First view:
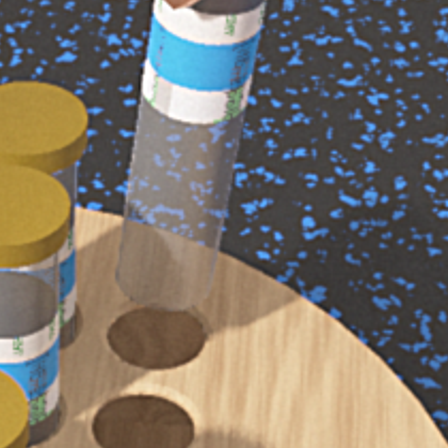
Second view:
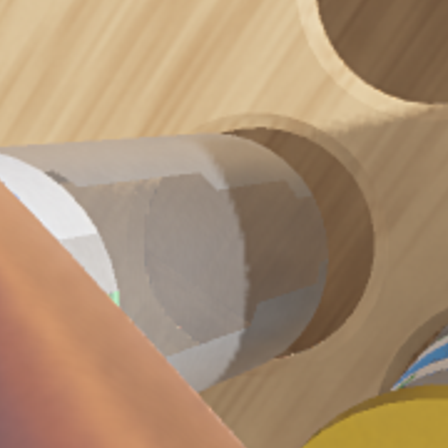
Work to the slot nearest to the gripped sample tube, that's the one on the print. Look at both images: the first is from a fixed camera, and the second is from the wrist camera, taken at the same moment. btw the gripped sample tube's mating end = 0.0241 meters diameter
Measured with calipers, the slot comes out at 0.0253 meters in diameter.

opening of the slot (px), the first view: [156, 332]
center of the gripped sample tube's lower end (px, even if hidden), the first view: [162, 282]
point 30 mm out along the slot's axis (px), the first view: [160, 241]
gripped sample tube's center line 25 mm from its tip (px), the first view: [176, 203]
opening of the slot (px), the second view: [253, 246]
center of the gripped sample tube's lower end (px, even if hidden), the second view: [211, 255]
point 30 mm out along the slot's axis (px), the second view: [186, 280]
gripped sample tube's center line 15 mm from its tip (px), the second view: [160, 267]
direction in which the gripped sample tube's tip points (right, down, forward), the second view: [0.45, -0.15, 0.88]
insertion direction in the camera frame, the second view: [0.37, -0.19, 0.91]
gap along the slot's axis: 17.5 mm
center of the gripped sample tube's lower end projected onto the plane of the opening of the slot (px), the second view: [248, 237]
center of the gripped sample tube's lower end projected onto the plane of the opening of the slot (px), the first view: [160, 334]
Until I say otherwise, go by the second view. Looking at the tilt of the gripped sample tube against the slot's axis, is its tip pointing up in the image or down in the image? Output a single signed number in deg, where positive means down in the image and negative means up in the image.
2
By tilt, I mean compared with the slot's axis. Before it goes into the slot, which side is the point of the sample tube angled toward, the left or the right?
It's angled toward the right.
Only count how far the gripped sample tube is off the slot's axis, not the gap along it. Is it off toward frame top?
Yes
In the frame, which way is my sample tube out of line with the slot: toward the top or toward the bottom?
top
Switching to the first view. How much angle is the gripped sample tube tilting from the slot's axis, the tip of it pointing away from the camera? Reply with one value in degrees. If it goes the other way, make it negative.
-1
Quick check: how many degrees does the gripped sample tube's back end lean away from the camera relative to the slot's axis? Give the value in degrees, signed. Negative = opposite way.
1
